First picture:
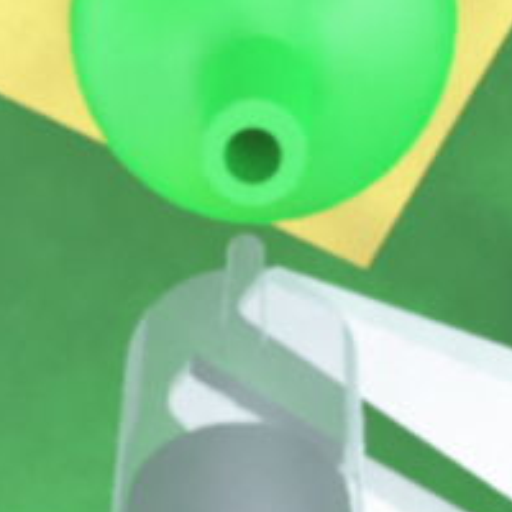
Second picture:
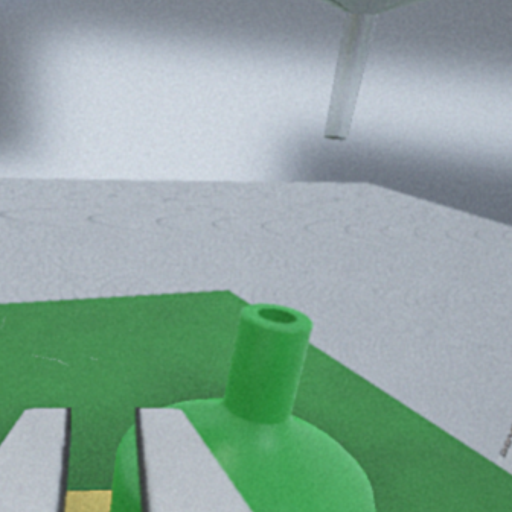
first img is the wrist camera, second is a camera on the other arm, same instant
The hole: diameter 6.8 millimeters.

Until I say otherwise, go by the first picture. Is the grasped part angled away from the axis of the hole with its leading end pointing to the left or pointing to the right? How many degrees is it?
Left, 1 deg

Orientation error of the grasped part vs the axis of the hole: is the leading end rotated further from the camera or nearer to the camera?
Nearer

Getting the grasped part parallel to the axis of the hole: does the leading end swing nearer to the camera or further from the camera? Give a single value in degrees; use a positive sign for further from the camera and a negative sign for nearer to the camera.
4

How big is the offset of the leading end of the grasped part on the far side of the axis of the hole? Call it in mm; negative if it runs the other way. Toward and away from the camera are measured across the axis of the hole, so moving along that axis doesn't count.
-4.2

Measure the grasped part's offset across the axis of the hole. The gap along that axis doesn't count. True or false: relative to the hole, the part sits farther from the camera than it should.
False
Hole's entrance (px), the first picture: (252,156)
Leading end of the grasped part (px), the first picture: (245,249)
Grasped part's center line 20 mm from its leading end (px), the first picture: (242,370)
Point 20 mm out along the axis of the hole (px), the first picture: (246,242)
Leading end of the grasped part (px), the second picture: (335,137)
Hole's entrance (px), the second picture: (277,315)
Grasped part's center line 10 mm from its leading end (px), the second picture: (350,68)
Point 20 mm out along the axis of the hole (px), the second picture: (303,199)
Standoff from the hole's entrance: 29.4 mm
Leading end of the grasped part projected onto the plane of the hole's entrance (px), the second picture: (294,312)
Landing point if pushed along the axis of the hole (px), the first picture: (255,119)
